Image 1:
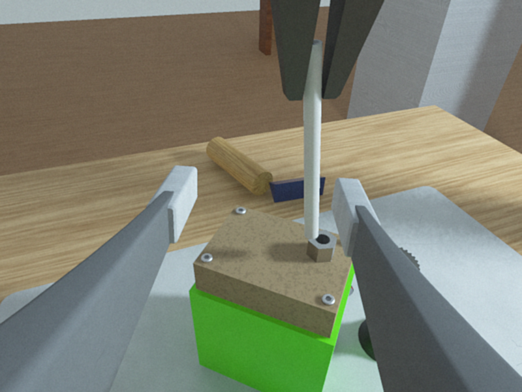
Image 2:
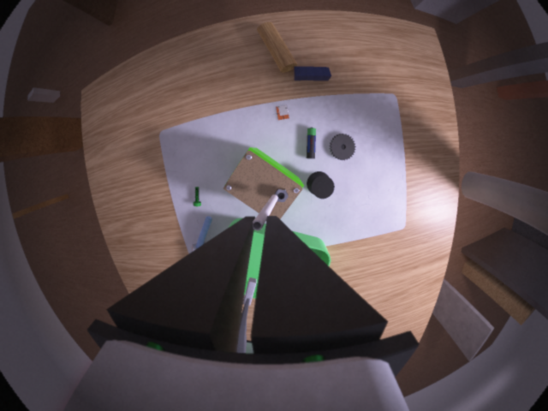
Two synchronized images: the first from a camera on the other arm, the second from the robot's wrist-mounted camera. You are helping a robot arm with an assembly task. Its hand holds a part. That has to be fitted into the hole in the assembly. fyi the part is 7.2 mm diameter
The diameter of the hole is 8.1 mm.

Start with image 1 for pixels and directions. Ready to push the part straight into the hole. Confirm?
No. Swing the part's back end 6 deg right, pivoting on its tip. Shift the part 6.4 mm right and 4.1 mm to the far side. Then guide it straight in.
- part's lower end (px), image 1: (311, 234)
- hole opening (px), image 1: (322, 239)
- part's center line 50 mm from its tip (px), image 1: (311, 151)
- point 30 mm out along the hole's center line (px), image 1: (330, 195)
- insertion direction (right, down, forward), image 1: [-0.03, 0.79, 0.61]
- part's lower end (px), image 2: (274, 197)
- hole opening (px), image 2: (281, 195)
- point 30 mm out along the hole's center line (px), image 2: (281, 202)
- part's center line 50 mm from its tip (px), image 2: (267, 208)
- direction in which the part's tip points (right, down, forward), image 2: [0.09, -0.19, 0.98]
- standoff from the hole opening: 5.7 mm
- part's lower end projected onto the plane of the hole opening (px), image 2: (274, 196)
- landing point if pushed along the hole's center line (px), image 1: (310, 242)
